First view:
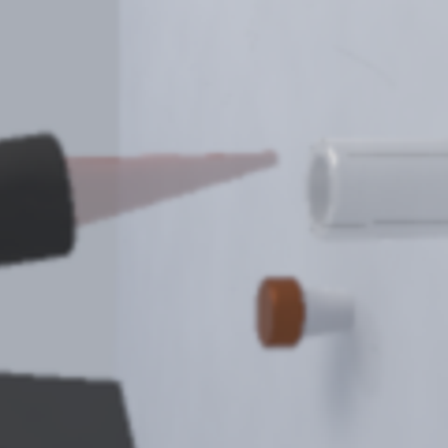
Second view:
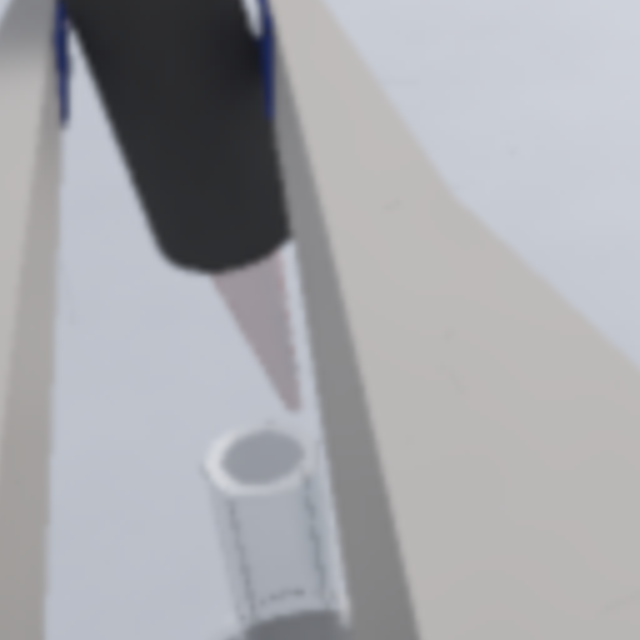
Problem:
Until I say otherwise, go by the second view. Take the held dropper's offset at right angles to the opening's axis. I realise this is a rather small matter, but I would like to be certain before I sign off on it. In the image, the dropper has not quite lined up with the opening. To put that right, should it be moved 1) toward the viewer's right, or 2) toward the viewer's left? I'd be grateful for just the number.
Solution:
2
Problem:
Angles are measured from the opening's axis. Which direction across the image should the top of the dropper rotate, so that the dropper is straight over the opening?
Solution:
Right
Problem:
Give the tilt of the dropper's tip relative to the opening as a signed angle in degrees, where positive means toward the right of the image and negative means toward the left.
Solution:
+7°
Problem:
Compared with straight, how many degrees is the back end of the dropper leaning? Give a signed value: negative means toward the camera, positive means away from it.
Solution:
-7°
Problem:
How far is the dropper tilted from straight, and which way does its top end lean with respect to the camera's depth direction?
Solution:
7 degrees, top end toward the camera
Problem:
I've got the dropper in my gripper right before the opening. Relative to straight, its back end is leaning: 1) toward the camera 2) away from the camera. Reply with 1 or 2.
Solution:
1
